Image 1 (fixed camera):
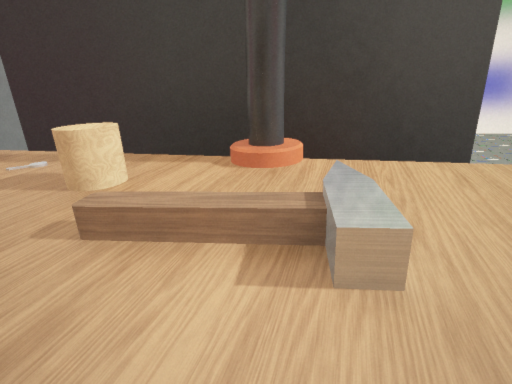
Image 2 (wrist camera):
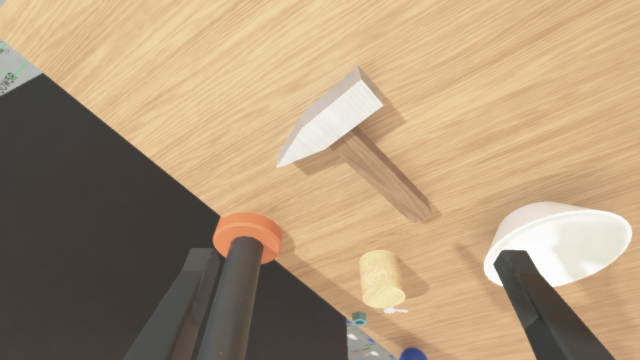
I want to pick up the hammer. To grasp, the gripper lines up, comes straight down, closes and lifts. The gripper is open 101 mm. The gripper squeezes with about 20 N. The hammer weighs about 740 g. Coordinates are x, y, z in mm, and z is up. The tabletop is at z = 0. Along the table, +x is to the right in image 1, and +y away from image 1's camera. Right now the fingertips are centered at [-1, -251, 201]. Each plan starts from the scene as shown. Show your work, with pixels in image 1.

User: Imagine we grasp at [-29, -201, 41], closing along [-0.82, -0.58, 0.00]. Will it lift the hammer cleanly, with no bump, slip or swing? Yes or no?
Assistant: Open fingertips: [276, 187] and [395, 154]
Their height above the table: 41 mm
Way in: clear.
Between the pads: nothing. They close 10 mm short of it.
Answer: No

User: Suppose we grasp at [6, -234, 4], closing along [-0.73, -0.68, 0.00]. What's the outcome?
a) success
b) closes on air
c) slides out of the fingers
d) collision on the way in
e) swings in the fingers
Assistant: Open fingertips: [380, 299] and [458, 221]
Their height above the table: 4 mm
Way in: clear.
The fingers overlap it by 26 mm from their tips.
They meet a corner or a slope.
That's too steep for friction to hold.
Answer: c
